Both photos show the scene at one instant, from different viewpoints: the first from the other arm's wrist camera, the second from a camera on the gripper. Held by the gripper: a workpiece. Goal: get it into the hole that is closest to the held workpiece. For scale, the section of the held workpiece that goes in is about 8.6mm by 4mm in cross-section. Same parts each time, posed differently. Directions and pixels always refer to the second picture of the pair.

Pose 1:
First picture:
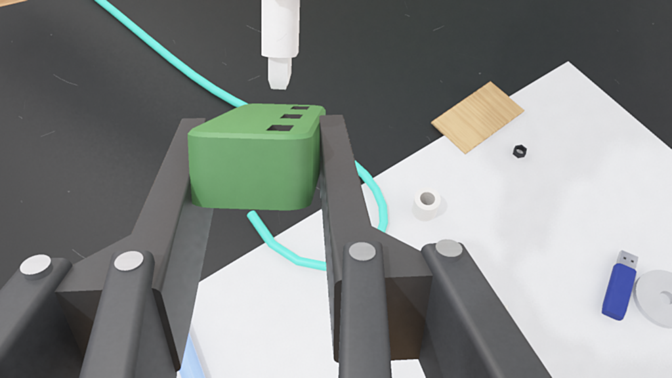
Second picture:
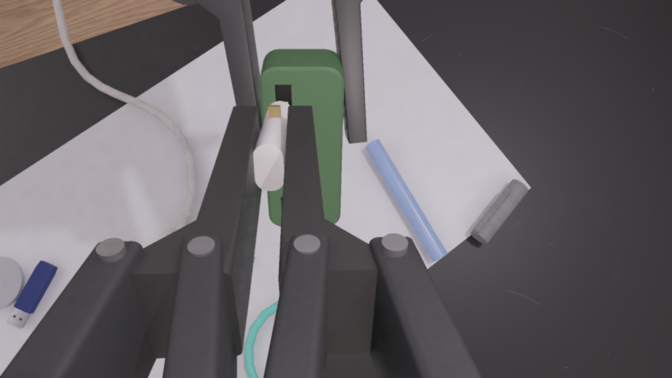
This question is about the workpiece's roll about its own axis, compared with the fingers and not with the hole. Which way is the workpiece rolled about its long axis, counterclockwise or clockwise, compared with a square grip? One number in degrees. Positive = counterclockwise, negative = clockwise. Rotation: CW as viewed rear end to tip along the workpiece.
1
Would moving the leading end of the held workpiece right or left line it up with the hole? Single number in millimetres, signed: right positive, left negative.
-0.2
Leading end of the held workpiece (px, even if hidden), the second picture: (282, 113)
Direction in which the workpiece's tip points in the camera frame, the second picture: [0.00, -0.46, 0.89]

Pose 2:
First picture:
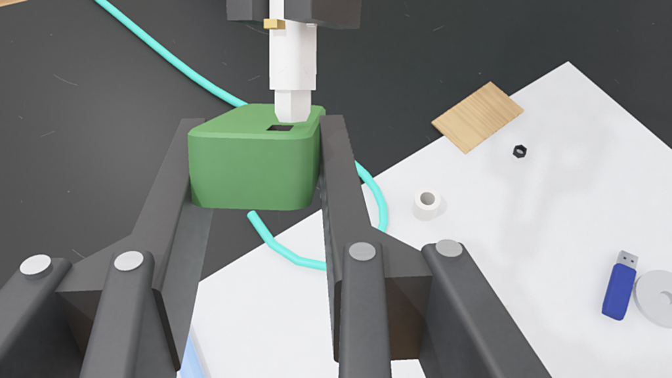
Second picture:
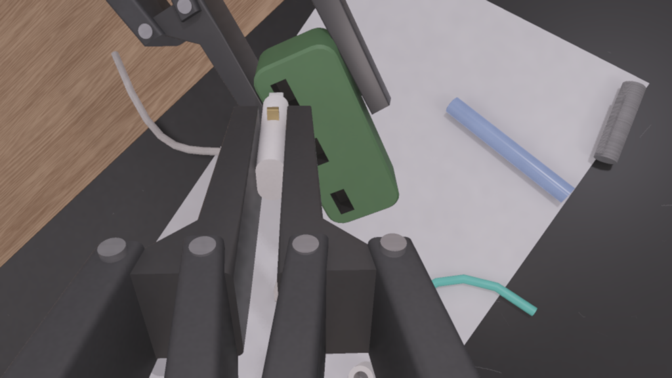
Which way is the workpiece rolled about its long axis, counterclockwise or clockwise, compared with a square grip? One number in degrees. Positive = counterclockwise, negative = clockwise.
0
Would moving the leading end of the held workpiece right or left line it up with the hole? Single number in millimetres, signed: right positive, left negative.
2.1
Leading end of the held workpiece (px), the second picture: (277, 102)
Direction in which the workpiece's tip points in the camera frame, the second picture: [-0.05, -0.61, 0.79]

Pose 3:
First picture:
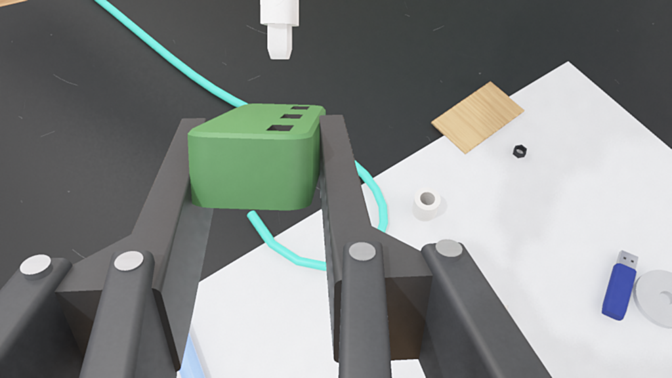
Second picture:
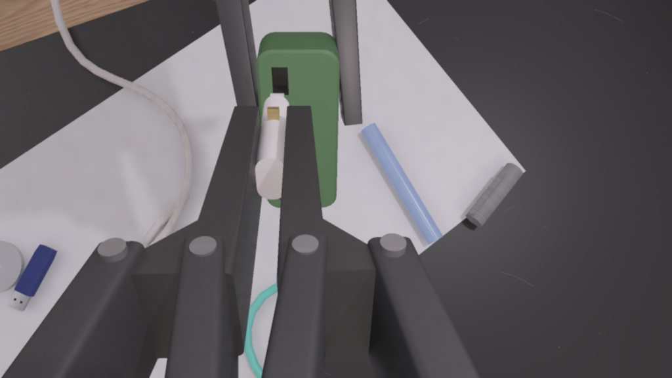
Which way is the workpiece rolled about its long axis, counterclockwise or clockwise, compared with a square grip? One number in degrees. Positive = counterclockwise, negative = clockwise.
0
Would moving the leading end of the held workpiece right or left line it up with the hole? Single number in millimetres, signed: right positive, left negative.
0.0
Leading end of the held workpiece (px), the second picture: (278, 103)
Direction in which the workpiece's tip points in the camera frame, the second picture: [-0.04, -0.60, 0.80]

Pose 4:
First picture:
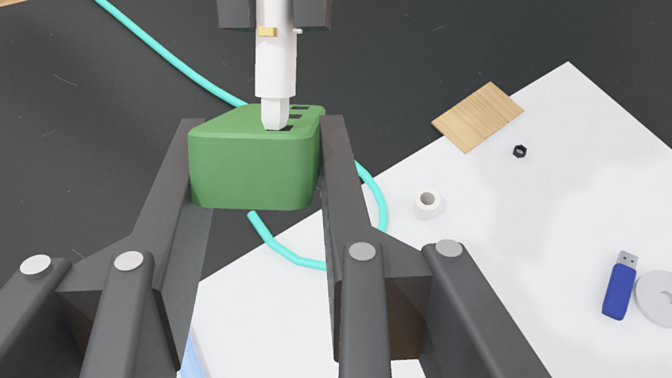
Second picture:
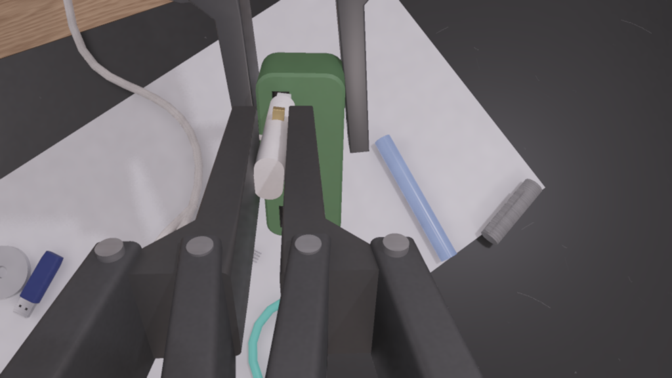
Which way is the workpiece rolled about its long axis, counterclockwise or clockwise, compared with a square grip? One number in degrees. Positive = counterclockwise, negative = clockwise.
-6
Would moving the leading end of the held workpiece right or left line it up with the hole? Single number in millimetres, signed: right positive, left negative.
-0.7
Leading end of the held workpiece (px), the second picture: (284, 103)
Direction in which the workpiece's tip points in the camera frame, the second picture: [0.02, -0.60, 0.80]
